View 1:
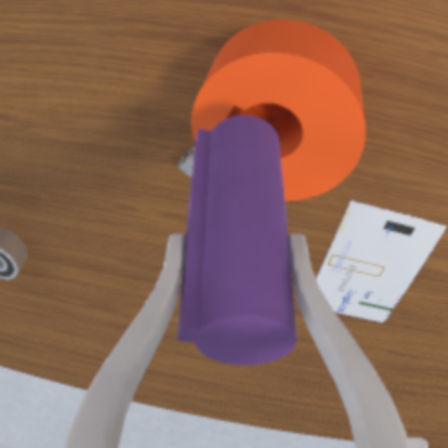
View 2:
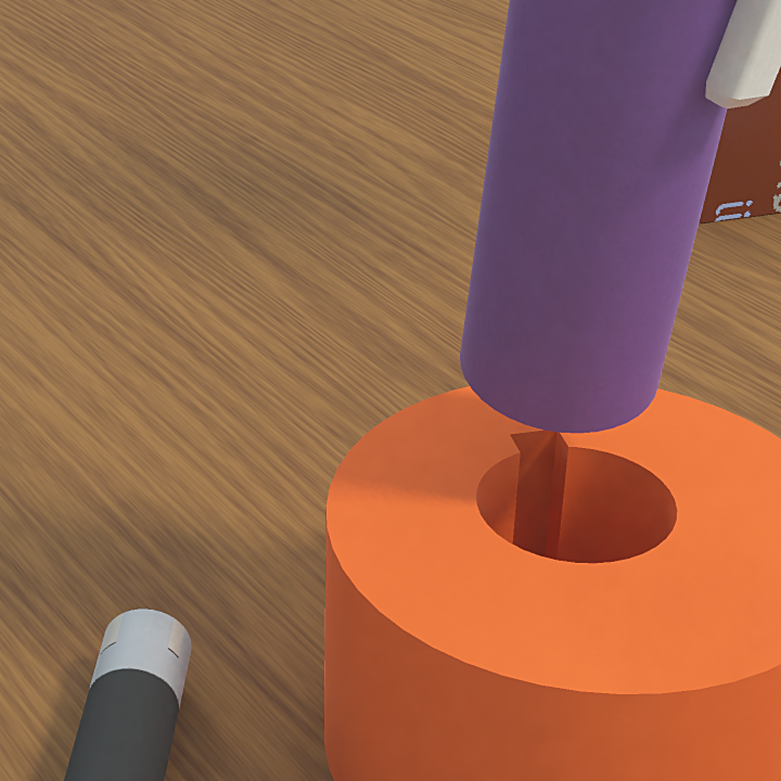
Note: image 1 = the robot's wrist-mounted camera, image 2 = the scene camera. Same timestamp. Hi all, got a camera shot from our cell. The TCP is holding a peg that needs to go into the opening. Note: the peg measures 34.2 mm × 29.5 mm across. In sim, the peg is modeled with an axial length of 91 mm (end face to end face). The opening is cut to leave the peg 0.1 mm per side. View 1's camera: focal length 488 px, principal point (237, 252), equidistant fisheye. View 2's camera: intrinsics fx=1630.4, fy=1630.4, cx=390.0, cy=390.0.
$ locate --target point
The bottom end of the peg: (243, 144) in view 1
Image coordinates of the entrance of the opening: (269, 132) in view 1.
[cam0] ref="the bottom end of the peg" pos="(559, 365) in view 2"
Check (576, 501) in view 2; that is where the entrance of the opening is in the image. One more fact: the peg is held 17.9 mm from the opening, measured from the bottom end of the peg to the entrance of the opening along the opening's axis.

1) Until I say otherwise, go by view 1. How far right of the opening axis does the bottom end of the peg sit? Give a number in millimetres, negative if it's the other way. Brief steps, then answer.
Tip at (243, 144), opening at (269, 132)
Gap along the axis ≈ 17.9 mm
Pushed straight in, it lands at (249, 122)
Its miss has a component of 21.9 px left
Scale that way ≈ 2.27 px/mm
Offset = 21.9 / 2.27 = 9.6 mm
So: -9.6

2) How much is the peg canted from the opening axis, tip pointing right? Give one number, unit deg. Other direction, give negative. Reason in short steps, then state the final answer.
Tip at (243, 144)
50 mm back along its center line: (244, 236)
If it were straight, that would be at (220, 227)
The difference has a component of 25.0 px right
At about 2.97 px/mm, that's 25.0 / 2.97 = 8.4 mm
Its tail end leans asin(8.4 / 50) = 10° that way, so its tip points left
So: -10

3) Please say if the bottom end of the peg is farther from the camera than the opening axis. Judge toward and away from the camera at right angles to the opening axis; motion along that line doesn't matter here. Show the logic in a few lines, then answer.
View 1: tip at (243, 144), opening at (269, 132)
View 2: tip at (559, 365), opening at (576, 501)
Let g be the gap along the axis, d the offset away from view 1's camera, and s the offset to the right in view 1
s ≈ -9.6 mm
In view 1 it looks 7.4 mm out along the axis: 0.54 g + 0.84 d + 0.03 s = 7.4
In view 2 it looks 19.7 mm out along the axis: 0.82 g - 0.37 d - 0.43 s = 19.7
Solving: g = 17.9 mm, d = -2.4 mm
So: No

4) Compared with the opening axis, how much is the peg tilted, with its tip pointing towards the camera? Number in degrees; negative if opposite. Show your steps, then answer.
Tip at (243, 144)
50 mm back along its center line: (244, 236)
If it were straight, that would be at (220, 227)
The difference has a component of 4.7 px farther from the camera
At about 2.11 px/mm, that's 4.7 / 2.11 = 2.2 mm
Its tail end leans asin(2.2 / 50) = 3° that way, so its tip points closer to the camera
So: +3

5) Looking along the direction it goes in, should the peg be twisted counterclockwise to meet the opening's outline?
No.

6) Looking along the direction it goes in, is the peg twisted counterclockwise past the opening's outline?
Yes.
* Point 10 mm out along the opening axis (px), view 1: (267, 144)
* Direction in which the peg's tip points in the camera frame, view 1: [0.00, -0.77, 0.63]
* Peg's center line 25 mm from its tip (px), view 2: (586, 226)
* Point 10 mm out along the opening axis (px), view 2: (582, 445)
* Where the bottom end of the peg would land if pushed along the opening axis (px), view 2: (549, 465)

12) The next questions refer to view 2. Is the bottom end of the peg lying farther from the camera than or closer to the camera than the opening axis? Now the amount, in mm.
8.8 mm farther
